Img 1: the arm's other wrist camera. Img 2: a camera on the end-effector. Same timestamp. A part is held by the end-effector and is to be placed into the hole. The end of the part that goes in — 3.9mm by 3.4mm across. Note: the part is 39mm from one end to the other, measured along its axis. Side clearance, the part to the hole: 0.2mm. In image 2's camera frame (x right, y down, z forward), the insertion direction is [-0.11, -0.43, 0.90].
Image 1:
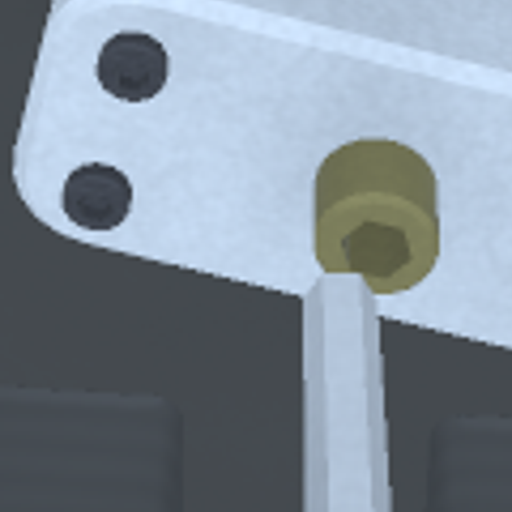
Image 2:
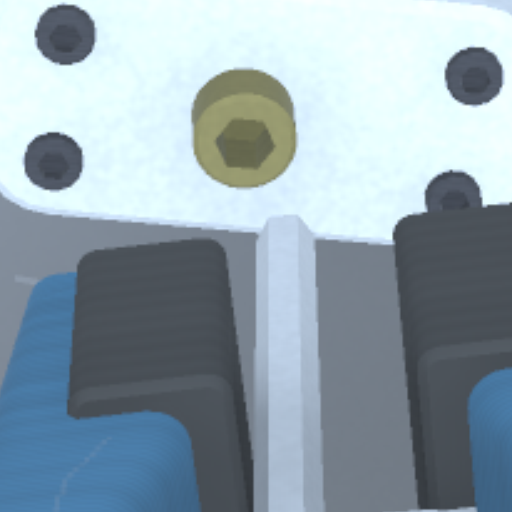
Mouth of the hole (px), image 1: [376, 249]
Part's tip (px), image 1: [339, 296]
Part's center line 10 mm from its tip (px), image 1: [346, 460]
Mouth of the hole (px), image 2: [245, 143]
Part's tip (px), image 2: [285, 236]
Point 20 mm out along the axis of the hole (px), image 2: [254, 280]
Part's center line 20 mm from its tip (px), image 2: [287, 393]
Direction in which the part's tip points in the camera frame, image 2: [-0.07, -0.45, 0.89]
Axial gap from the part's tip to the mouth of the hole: 0.0073 m
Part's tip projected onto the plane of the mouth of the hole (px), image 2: [280, 188]
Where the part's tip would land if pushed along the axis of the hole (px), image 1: [341, 194]

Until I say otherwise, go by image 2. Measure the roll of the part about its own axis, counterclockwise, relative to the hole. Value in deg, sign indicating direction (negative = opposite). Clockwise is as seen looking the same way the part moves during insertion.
13

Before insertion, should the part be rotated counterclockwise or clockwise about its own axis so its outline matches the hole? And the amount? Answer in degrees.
13° clockwise

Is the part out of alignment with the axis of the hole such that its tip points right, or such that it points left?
Right

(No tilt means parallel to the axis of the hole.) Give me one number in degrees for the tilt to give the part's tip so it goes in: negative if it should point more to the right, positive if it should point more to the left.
+2°

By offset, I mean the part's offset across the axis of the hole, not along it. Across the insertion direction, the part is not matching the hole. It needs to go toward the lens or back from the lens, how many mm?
Toward the lens, 3.7 mm.

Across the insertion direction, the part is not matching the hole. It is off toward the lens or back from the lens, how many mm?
Back from the lens, 3.7 mm.

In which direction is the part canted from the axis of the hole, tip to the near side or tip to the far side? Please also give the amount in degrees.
1° to the near side

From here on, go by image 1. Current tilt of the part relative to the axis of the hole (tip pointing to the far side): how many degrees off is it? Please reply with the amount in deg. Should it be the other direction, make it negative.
1
